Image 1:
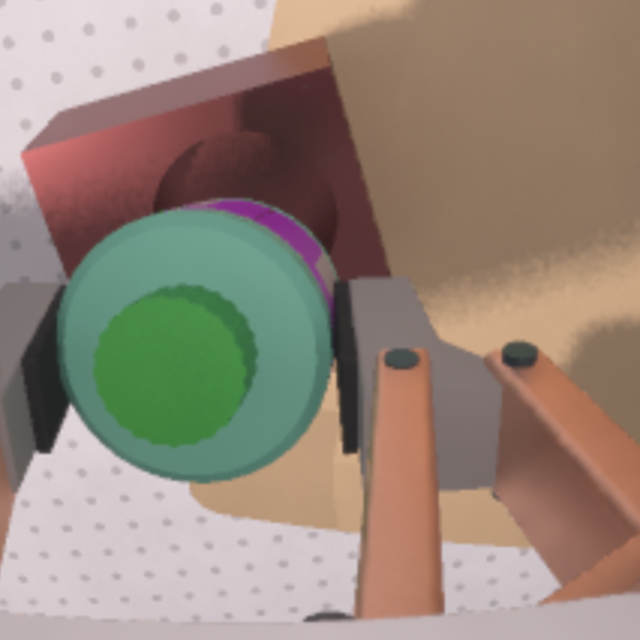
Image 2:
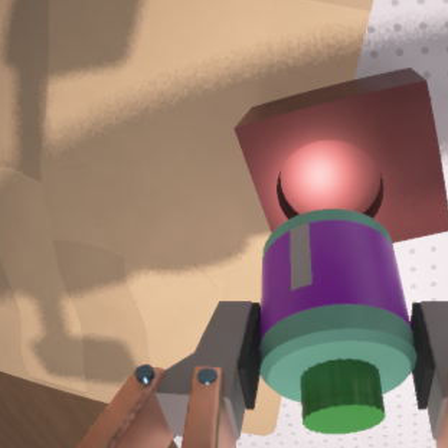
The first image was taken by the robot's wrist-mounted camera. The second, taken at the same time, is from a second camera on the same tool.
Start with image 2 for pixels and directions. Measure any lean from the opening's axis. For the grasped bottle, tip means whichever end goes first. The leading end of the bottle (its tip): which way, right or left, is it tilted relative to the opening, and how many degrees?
Left, 5.4°

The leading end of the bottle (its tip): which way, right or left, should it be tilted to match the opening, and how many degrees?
Right, 5.4°

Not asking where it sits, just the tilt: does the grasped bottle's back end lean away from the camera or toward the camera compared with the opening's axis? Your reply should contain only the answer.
Away

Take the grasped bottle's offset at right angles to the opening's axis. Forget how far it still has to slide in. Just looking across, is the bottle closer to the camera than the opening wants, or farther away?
farther away

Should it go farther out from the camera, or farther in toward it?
Farther in toward the camera, 1.1 mm.
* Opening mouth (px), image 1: (244, 220)
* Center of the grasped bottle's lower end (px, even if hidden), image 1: (233, 305)
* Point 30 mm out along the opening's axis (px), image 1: (237, 273)
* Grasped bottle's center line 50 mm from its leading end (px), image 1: (176, 364)
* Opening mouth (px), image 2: (330, 191)
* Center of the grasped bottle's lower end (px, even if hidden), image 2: (327, 252)
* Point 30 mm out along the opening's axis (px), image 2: (329, 224)
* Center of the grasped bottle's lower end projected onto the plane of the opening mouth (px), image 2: (329, 193)
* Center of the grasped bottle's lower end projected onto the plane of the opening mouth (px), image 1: (245, 216)
